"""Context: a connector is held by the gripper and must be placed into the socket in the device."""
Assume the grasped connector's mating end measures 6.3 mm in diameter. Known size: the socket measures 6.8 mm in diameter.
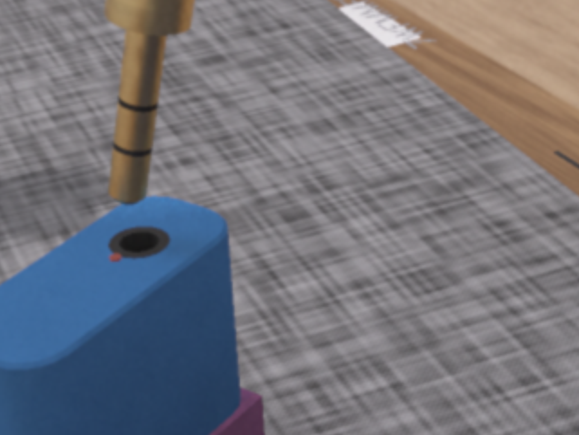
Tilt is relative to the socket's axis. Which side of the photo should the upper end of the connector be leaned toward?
The left.
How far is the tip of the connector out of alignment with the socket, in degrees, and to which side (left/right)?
13 degrees, left
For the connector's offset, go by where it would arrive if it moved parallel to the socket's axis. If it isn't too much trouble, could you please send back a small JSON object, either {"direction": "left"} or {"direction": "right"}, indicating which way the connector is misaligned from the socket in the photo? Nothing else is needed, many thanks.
{"direction": "left"}
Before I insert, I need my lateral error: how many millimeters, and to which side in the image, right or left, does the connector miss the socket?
1.2 mm, left
